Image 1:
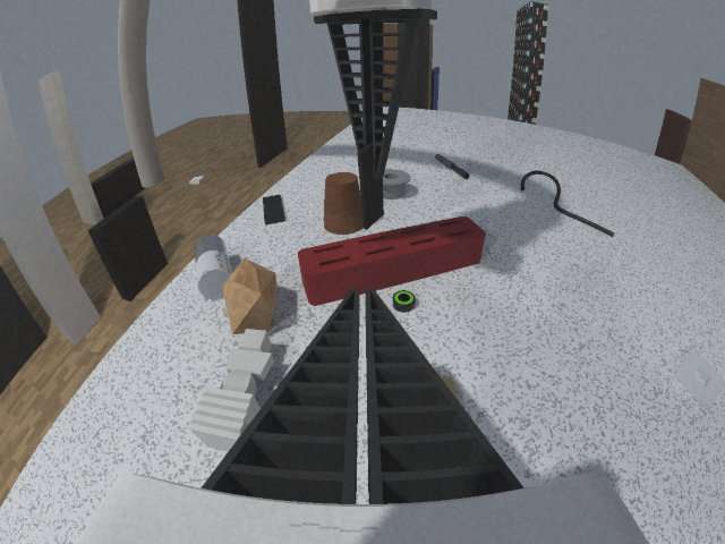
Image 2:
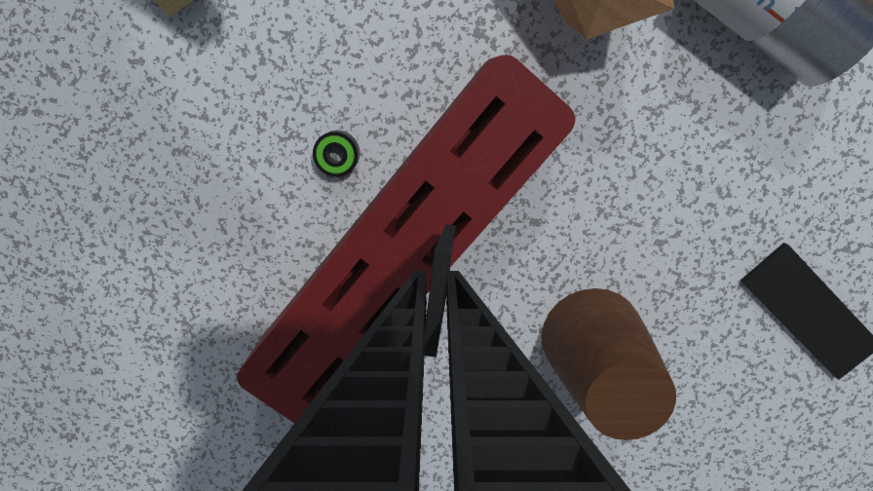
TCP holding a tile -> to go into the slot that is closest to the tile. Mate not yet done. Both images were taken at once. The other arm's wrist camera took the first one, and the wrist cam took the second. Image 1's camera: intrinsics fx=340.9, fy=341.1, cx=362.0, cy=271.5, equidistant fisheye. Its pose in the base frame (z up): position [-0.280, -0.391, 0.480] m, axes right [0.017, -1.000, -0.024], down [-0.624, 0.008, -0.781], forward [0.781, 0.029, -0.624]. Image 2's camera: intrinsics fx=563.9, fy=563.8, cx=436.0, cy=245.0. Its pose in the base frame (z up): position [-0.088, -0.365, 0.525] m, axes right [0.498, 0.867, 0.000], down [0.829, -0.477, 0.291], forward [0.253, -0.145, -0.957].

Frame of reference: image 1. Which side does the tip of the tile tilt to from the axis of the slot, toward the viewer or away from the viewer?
away
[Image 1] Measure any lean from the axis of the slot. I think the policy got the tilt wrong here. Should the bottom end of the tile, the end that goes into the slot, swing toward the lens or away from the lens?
toward
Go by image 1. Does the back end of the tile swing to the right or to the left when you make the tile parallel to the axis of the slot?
right
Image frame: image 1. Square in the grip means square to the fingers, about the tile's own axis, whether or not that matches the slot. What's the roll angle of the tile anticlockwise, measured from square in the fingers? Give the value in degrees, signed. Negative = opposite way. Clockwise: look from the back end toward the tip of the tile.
-7
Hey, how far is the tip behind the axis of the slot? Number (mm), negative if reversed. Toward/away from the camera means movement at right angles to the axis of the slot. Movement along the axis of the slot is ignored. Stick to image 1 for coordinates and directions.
1.6
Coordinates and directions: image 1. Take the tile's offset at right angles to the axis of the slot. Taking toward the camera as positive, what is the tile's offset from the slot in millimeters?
-1.6 mm
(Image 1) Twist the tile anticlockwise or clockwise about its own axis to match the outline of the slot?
clockwise
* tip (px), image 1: [373, 221]
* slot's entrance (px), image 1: [372, 239]
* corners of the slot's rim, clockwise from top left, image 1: [358, 241], [385, 235], [387, 237], [359, 243]
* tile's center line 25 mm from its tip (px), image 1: [372, 197]
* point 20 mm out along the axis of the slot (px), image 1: [372, 219]
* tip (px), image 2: [446, 258]
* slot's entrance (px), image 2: [446, 239]
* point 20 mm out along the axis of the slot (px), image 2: [447, 256]
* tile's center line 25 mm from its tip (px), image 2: [443, 270]
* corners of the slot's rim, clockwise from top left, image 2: [463, 211], [472, 218], [429, 267], [420, 260]
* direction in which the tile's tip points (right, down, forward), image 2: [0.05, -0.12, 0.99]
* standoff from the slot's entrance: 16.8 mm
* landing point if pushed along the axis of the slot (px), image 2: [445, 244]
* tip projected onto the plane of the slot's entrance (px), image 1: [374, 238]
